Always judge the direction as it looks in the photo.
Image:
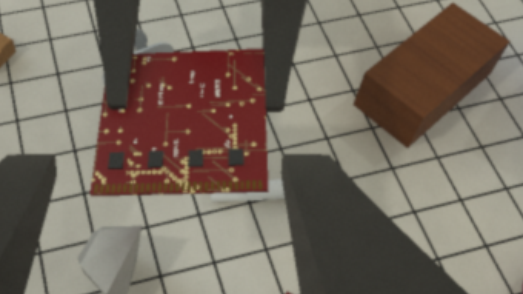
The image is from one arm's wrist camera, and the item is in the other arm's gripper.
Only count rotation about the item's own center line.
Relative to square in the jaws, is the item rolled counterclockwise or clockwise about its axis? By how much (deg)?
4° counterclockwise
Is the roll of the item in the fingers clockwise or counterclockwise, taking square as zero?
counterclockwise
